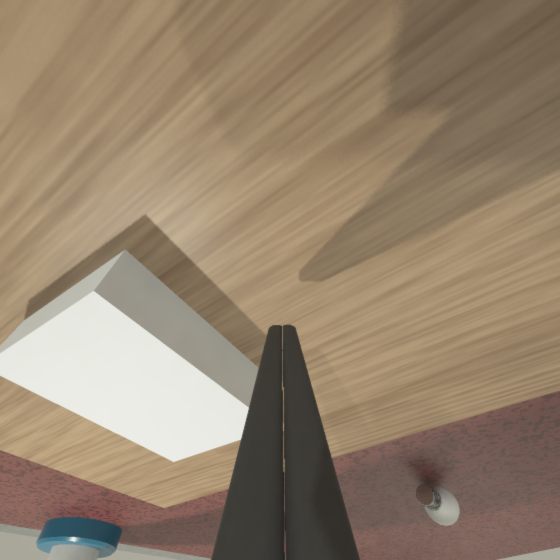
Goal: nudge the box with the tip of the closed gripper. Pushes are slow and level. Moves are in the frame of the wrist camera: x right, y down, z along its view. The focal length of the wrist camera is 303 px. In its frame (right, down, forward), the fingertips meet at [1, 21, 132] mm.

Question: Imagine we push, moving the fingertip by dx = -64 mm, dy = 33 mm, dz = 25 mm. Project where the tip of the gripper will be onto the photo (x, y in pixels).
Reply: [158, 384]

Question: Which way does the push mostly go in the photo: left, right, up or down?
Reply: left

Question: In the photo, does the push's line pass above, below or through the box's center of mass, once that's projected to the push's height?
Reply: Through it

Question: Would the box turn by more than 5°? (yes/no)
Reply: no

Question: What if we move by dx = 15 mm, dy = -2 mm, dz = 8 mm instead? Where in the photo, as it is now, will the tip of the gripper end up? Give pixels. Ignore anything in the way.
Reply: [313, 320]

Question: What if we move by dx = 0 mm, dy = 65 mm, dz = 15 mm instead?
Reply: [281, 457]

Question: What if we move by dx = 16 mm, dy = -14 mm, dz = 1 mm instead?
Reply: [317, 295]
